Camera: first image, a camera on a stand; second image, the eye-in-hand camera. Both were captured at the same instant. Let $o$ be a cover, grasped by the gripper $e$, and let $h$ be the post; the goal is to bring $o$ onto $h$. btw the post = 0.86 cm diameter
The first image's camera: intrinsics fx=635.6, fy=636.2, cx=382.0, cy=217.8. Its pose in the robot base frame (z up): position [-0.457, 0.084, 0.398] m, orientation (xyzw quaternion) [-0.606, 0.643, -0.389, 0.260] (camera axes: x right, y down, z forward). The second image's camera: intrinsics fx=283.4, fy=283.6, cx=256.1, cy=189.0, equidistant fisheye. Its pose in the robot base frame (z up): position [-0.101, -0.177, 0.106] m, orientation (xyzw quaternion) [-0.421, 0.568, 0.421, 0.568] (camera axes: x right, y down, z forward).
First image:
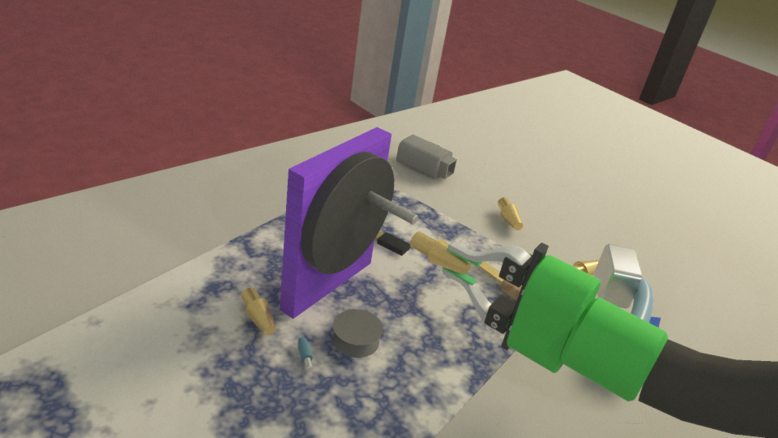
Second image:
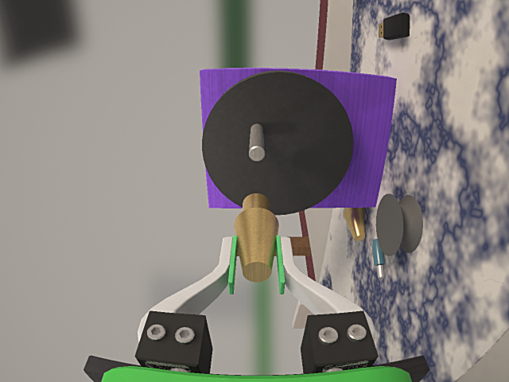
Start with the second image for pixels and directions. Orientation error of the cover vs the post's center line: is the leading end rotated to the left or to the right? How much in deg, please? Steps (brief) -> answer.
Leading end at (256, 204)
30 mm back along its center line: (256, 241)
If it were straight, that would be at (256, 240)
The difference has a component of 0.5 px to the right
At about 2.34 px/mm, that's 0.5 / 2.34 = 0.2 mm
Its tail end leans asin(0.2 / 30) = 0° that way
So: 0°
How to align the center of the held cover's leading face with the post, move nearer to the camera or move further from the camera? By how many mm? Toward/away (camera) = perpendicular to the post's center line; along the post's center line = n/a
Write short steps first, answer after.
The second image: leading end at (256, 204), post at (256, 154)
The first image: leading end at (415, 239), post at (415, 220)
Let g be the gap along the axis, d the offset away from the second image's camera, and s the offset to the right in the second image
s ≈ -0.4 mm
In the second image it looks 26.1 mm out along the axis: 0.35 g + 0.94 d = 26.1
In the first image it looks 6.8 mm out along the axis: 0.92 g - 0.31 d + 0.24 s = 6.8
Solving: g = 15.0 mm, d = 22.2 mm
So: 22.2 mm nearer
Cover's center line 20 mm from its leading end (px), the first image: (436, 250)
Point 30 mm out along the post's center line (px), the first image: (445, 236)
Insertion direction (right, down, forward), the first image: [-0.79, -0.43, 0.43]
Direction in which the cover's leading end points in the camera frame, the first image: [-0.78, -0.44, 0.44]
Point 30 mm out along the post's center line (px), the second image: (257, 178)
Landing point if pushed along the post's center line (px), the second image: (256, 191)
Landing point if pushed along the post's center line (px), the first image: (399, 230)
